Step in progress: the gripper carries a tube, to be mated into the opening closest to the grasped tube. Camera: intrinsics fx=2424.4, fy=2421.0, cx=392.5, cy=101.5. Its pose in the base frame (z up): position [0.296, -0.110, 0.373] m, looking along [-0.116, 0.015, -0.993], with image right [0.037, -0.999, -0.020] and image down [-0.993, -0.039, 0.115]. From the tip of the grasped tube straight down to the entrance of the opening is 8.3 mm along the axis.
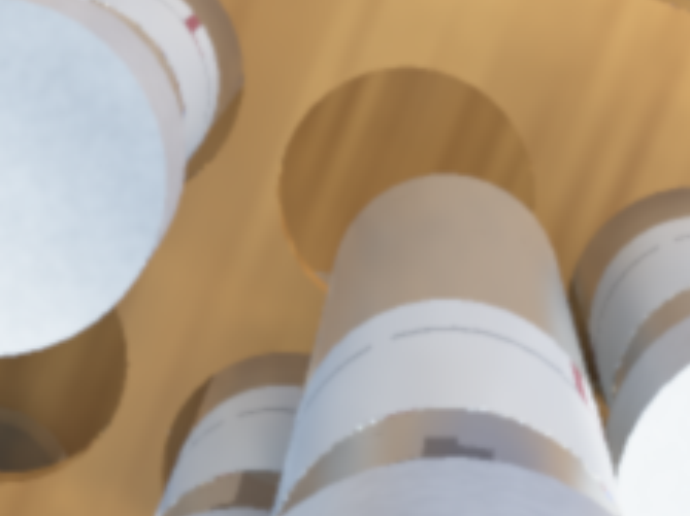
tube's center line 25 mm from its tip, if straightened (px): (446, 360)
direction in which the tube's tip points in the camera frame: [0.02, -0.12, 0.99]
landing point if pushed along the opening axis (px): (445, 263)

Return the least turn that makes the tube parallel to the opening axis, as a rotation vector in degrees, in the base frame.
[0, 0, 0]

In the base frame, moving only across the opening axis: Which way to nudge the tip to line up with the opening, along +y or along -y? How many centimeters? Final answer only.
+y, 0.32 cm
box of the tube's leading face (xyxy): [344, 183, 546, 382]

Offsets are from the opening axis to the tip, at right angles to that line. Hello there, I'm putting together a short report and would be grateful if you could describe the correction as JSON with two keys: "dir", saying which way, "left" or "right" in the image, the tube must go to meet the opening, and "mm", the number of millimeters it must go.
{"dir": "left", "mm": 3.0}

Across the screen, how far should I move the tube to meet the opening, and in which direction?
3.0 mm to the left

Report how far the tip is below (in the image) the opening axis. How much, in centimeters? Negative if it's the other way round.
+0.52

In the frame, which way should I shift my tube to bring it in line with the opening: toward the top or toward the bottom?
top
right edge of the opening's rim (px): (534, 194)

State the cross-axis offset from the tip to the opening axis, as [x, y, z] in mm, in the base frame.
[5.1, 3.2, 0.0]
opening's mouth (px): (405, 194)
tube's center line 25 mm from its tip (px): (446, 360)

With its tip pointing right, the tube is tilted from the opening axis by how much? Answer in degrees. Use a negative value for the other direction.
0
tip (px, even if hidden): (445, 283)
